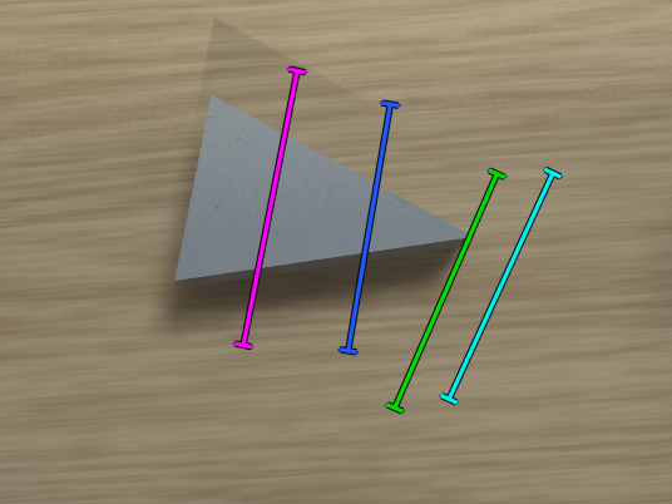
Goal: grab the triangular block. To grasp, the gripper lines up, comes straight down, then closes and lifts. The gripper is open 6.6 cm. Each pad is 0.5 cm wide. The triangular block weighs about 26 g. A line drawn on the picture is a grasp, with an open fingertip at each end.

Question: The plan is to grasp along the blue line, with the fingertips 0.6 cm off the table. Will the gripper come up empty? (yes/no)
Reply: no
